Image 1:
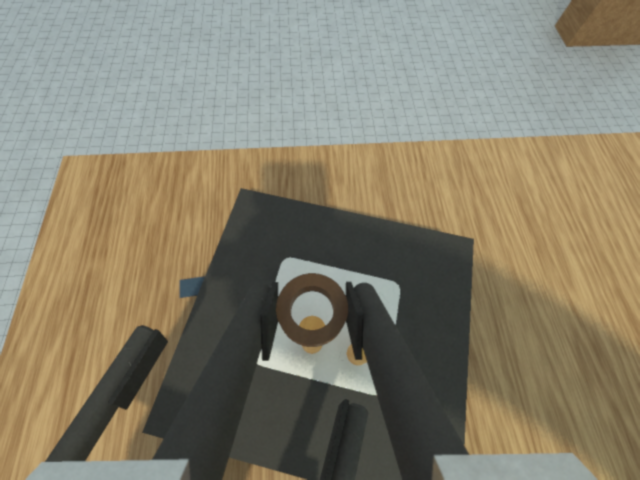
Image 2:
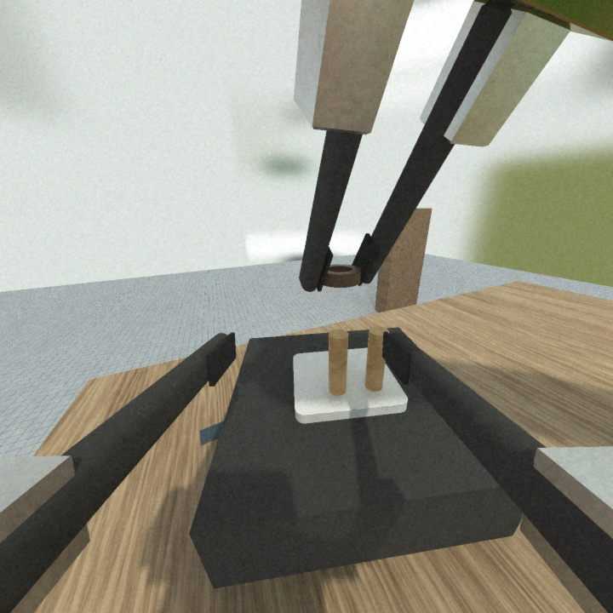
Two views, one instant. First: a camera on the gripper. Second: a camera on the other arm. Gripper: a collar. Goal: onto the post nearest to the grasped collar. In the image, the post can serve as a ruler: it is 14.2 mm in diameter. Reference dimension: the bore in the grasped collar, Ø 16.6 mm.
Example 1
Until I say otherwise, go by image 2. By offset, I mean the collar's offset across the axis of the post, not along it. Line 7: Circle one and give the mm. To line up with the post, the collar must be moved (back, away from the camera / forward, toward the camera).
Forward, toward the camera, 1 mm
